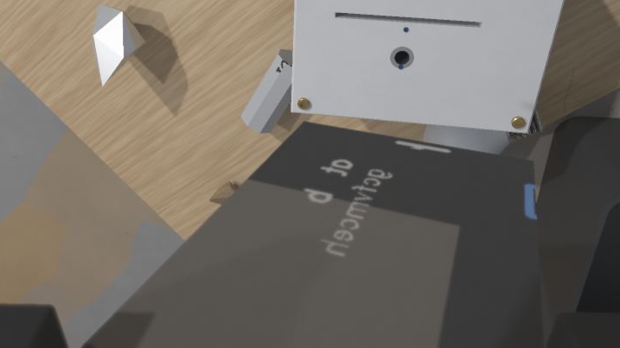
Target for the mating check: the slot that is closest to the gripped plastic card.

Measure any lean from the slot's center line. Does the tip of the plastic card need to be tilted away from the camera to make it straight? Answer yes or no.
no

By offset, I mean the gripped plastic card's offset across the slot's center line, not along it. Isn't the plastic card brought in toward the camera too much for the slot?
No

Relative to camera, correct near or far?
Near

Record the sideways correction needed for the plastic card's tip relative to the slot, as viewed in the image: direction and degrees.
Left, 12.2°

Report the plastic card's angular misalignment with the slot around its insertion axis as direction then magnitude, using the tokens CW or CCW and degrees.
CCW 2.0

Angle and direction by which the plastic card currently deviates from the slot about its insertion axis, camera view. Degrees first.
2.0° counterclockwise

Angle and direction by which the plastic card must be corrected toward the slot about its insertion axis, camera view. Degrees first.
2.0° clockwise

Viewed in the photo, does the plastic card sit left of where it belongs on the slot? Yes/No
Yes

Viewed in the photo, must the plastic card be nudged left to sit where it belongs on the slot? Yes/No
No

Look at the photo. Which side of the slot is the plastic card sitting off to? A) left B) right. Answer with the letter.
A
